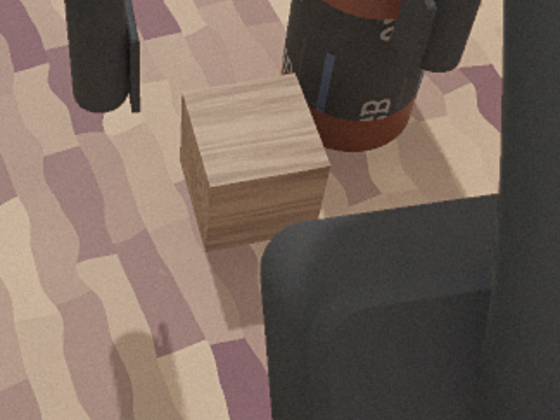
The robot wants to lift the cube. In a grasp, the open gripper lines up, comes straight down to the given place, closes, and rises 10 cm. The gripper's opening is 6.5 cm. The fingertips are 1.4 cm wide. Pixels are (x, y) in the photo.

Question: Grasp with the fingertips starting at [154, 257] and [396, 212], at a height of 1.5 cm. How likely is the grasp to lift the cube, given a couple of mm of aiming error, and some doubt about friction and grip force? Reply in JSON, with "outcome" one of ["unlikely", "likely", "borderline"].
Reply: {"outcome": "borderline"}
